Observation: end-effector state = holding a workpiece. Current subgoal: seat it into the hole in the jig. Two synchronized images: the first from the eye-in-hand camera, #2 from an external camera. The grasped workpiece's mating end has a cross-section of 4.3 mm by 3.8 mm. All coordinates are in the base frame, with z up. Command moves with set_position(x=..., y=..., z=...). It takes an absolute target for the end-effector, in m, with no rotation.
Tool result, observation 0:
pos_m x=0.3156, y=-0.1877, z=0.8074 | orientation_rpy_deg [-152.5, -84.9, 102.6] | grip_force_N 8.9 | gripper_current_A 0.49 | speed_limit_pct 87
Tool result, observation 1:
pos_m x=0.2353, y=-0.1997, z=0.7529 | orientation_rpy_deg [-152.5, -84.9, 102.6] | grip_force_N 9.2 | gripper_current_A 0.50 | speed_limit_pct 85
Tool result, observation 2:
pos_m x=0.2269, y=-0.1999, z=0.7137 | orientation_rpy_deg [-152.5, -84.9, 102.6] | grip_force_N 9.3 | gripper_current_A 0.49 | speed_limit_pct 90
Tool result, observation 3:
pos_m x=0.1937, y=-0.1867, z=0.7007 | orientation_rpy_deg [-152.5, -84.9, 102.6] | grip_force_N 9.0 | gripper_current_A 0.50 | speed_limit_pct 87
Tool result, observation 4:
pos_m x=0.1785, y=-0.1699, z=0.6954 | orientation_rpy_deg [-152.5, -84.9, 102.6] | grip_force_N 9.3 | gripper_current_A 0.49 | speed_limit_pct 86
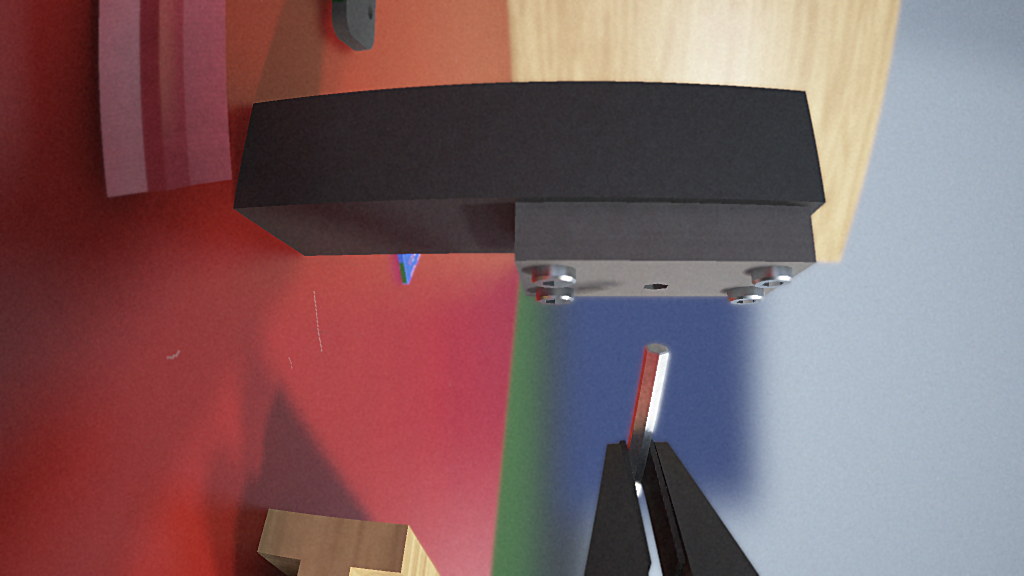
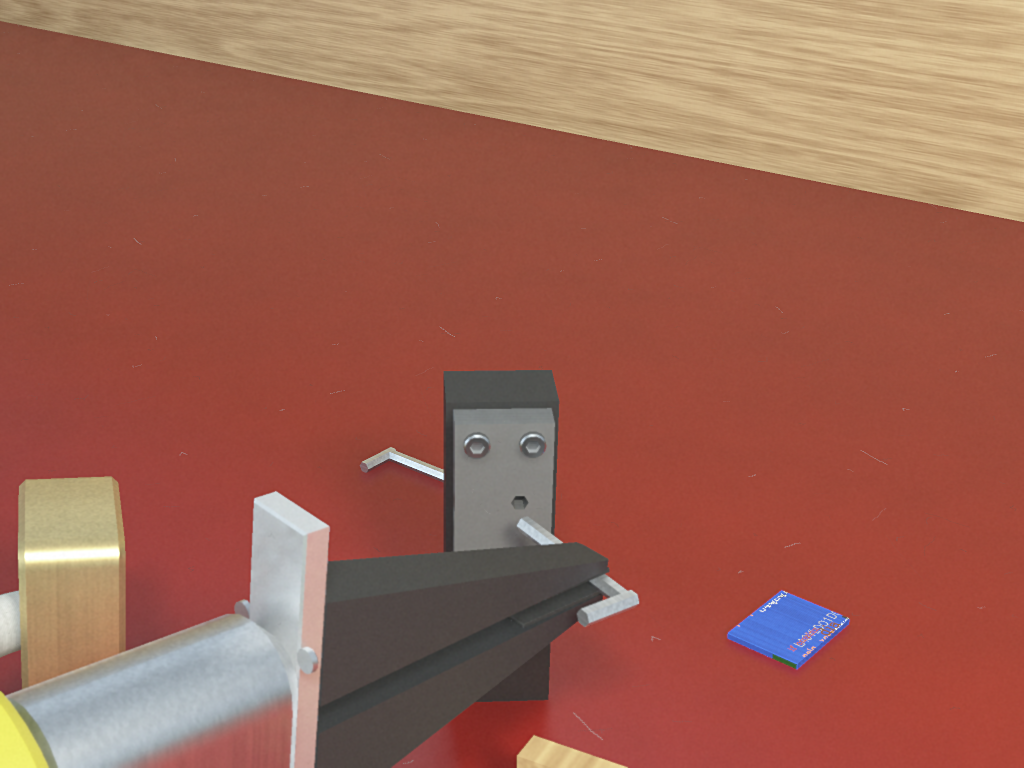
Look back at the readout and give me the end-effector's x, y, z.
x=0.1785, y=-0.1699, z=0.6954
